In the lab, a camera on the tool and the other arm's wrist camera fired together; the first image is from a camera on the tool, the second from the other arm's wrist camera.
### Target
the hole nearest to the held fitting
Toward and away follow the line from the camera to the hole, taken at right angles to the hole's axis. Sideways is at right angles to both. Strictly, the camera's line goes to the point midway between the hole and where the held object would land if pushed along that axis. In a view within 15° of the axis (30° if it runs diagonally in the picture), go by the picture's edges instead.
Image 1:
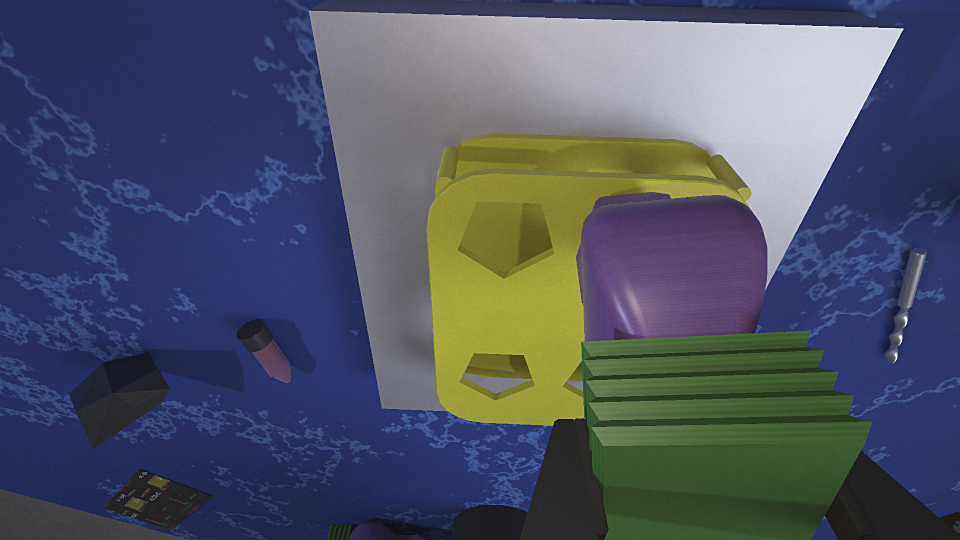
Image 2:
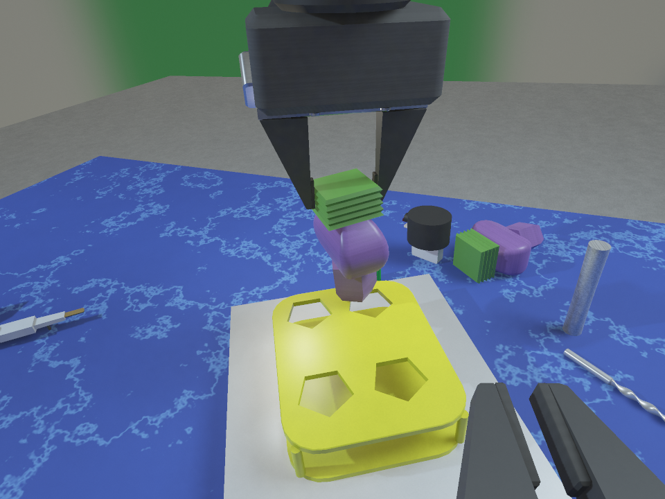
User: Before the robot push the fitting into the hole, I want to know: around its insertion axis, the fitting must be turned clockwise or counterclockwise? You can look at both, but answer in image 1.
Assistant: Clockwise

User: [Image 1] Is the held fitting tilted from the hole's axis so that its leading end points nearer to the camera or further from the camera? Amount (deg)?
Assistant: further, 3°

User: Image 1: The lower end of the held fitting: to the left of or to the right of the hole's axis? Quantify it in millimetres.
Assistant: left, 2 mm

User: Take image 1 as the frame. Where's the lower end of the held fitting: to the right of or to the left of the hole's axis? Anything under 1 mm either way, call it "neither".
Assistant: left

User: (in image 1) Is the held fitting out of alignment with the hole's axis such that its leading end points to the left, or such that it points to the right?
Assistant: right

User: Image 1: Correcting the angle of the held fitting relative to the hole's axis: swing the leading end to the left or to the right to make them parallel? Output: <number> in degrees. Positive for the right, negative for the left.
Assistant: -2

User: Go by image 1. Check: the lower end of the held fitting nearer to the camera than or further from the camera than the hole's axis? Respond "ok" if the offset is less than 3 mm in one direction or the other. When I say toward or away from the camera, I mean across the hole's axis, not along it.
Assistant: nearer
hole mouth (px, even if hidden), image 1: [642, 244]
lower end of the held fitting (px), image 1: [625, 223]
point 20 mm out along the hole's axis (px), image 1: [660, 288]
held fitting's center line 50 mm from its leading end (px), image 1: [666, 358]
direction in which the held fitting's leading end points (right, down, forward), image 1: [0.08, -0.60, 0.79]
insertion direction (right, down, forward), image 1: [0.04, -0.62, 0.78]
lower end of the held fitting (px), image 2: [355, 292]
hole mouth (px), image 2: [369, 302]
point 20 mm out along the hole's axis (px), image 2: [368, 277]
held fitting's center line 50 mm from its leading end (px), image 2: [347, 227]
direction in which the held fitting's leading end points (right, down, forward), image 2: [0.12, 0.84, 0.53]
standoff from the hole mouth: 3 mm
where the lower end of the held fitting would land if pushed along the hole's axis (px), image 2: [355, 295]
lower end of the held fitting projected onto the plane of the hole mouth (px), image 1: [623, 218]
